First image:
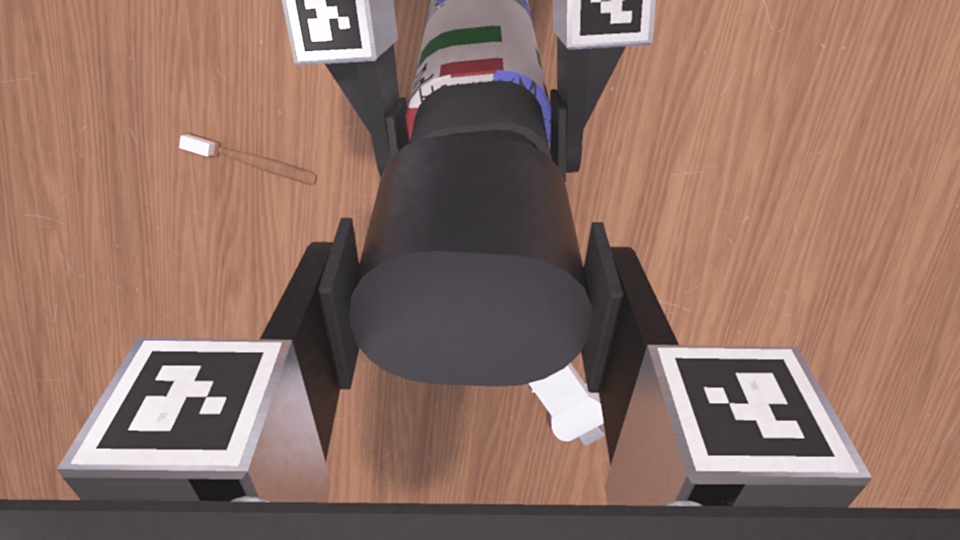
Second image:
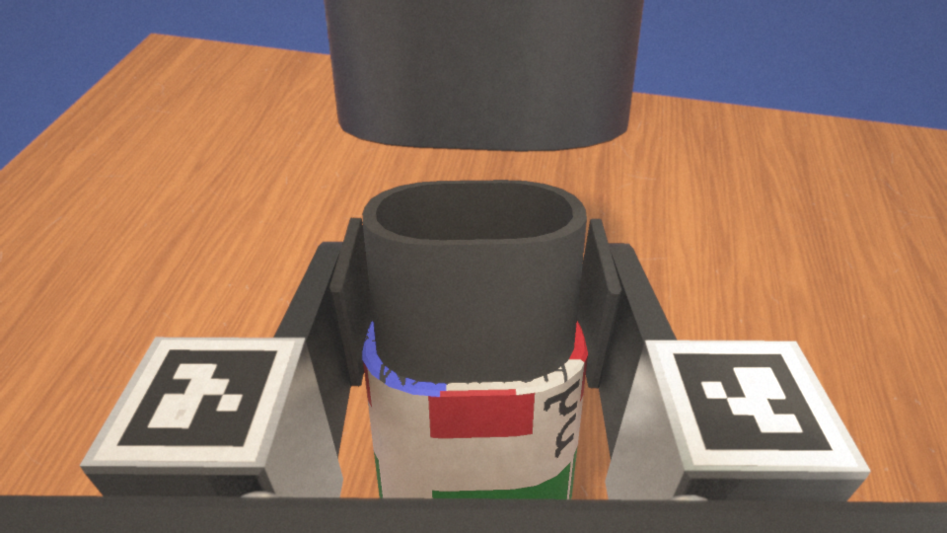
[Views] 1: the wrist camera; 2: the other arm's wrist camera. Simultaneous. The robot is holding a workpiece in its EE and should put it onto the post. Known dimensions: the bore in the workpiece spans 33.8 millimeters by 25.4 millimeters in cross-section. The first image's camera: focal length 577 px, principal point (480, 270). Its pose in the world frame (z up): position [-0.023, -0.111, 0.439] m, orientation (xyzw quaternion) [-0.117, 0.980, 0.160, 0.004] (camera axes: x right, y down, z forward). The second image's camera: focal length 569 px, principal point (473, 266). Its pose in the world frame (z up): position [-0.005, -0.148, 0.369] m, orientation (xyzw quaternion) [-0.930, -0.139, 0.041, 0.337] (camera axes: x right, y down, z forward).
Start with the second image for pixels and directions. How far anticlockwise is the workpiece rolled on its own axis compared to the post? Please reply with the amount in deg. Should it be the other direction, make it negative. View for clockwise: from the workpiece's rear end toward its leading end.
-10

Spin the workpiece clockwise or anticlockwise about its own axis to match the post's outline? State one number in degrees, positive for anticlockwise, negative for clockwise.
10

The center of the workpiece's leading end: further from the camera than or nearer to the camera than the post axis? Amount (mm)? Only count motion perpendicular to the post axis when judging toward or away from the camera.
2.0 mm nearer

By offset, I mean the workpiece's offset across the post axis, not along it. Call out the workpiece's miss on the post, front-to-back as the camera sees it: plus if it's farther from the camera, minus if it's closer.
-2.0 mm

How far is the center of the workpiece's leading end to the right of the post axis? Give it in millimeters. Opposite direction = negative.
1.2

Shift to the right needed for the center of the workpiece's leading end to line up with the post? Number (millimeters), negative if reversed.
-1.2

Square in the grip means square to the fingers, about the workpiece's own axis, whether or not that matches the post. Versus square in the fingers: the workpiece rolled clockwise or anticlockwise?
clockwise

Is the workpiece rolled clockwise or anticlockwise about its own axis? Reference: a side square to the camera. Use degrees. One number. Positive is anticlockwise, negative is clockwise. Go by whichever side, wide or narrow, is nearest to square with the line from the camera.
-7
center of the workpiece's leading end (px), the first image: (472, 202)
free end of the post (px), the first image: (479, 175)
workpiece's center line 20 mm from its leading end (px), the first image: (471, 265)
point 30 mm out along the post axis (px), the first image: (479, 260)
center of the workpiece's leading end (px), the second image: (483, 118)
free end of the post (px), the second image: (474, 208)
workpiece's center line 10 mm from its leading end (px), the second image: (483, 38)
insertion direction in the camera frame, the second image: [0.00, 0.88, 0.47]
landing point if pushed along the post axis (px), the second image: (482, 213)
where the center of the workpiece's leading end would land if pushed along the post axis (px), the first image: (473, 167)
